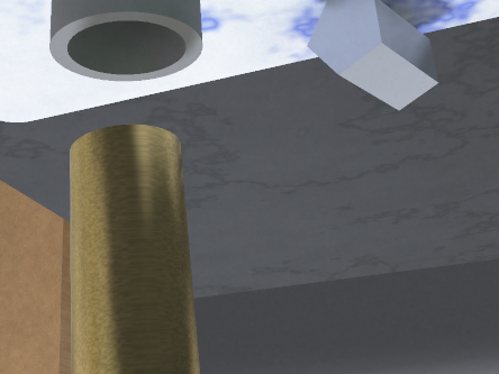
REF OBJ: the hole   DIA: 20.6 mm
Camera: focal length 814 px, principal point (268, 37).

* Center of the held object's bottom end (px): (125, 149)
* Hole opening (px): (127, 49)
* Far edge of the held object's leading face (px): (126, 172)
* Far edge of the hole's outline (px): (127, 74)
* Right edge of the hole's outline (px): (186, 48)
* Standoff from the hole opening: 15 mm
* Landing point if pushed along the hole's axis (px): (125, 74)
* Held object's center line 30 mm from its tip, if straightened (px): (127, 326)
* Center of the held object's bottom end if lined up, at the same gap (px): (128, 128)
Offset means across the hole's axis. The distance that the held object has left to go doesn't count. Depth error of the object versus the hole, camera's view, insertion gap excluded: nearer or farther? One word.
farther
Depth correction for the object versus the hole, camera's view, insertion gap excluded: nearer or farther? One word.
nearer
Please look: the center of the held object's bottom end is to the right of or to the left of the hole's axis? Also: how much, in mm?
0 mm
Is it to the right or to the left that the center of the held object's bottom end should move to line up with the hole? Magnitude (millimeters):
0 mm
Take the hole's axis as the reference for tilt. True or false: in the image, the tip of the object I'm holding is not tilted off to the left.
False
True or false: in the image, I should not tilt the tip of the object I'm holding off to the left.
True
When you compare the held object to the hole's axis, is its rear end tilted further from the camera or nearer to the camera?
Nearer
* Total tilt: 6°
